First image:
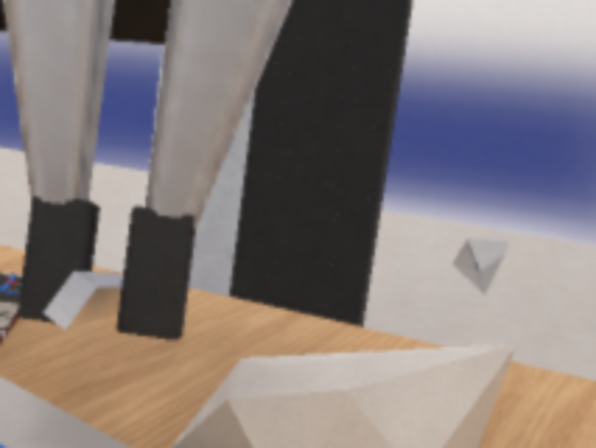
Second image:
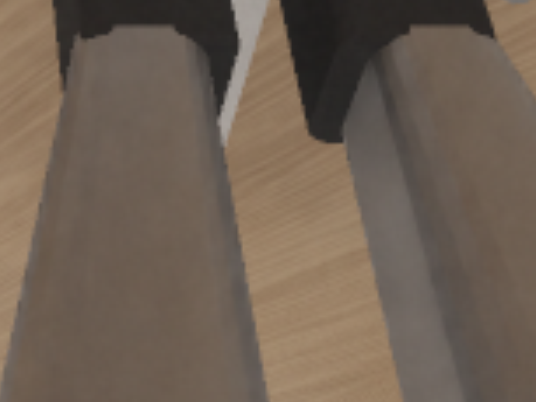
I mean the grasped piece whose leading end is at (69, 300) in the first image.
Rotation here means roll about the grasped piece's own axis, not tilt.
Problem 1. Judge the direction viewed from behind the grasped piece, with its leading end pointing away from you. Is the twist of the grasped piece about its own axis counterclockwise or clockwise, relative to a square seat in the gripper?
counterclockwise
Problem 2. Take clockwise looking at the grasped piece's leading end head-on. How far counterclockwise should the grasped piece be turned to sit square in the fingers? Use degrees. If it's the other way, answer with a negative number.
29
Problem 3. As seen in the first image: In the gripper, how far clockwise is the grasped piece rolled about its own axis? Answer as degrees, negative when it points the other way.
29
